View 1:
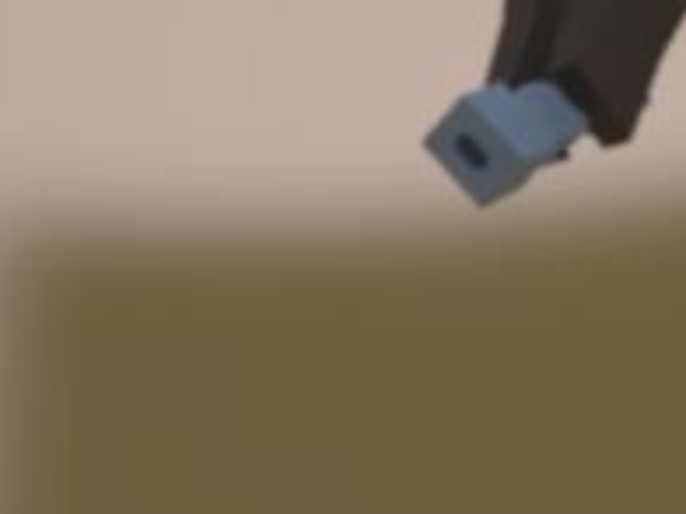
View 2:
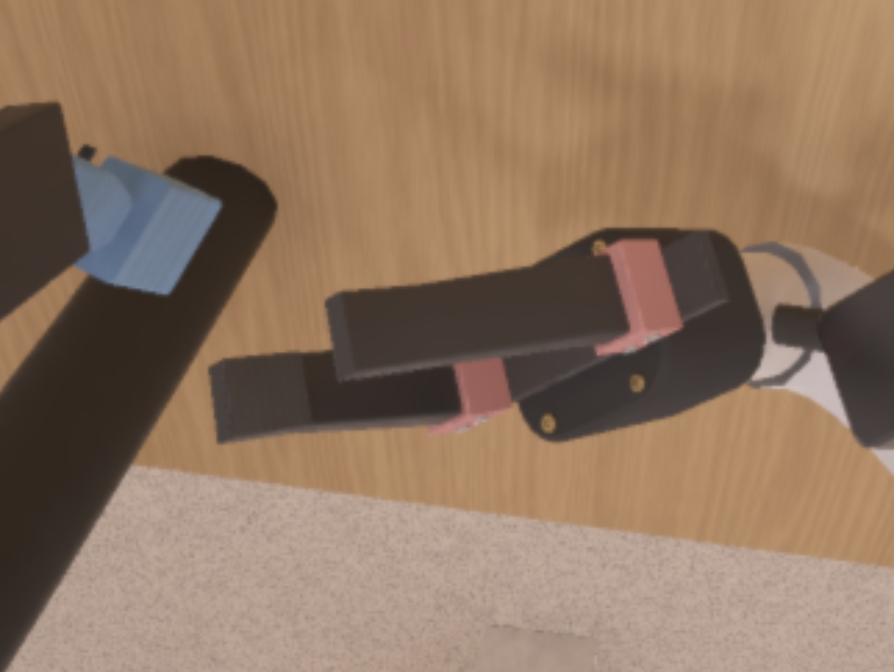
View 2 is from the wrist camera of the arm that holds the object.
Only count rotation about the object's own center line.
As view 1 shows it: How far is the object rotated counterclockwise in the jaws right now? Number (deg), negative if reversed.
27
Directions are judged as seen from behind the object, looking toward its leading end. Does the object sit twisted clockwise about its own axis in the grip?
yes
